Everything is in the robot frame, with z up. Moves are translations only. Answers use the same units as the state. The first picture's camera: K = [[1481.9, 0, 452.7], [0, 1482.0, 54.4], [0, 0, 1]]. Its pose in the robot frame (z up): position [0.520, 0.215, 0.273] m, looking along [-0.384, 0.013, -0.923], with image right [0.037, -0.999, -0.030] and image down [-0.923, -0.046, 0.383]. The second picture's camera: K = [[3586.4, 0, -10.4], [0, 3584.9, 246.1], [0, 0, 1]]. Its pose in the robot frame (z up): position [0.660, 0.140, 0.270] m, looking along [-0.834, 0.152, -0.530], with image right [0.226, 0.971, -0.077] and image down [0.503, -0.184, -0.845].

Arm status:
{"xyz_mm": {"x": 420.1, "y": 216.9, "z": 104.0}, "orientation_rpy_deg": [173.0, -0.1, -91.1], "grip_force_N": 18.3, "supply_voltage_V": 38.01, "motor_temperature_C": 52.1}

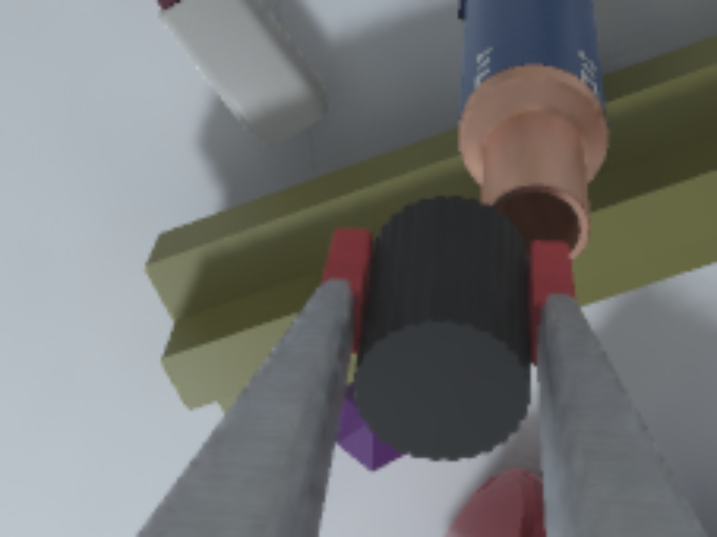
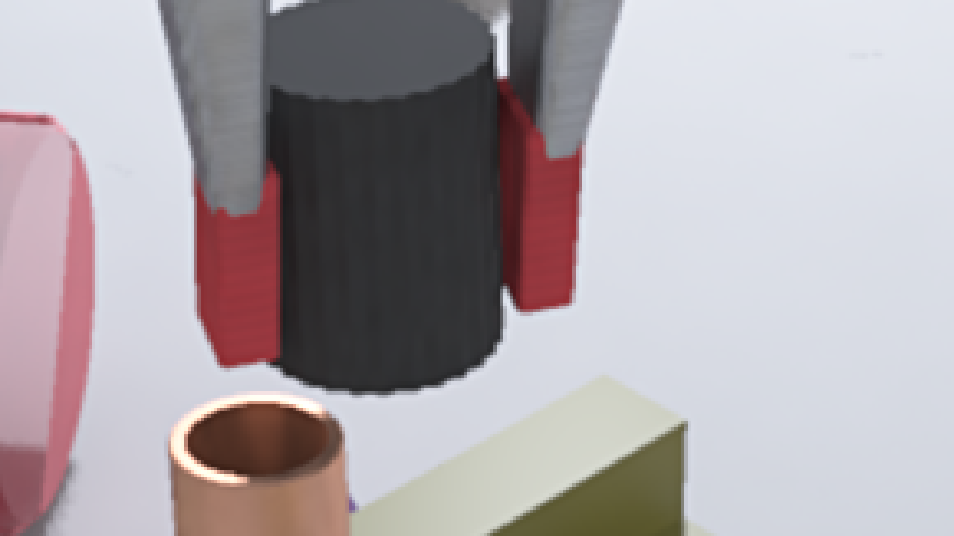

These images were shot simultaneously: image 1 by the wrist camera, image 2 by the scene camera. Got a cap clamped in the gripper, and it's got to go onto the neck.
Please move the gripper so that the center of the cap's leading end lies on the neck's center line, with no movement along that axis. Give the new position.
{"x": 420.9, "y": 205.4, "z": 104.1}

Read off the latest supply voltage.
38.01 V
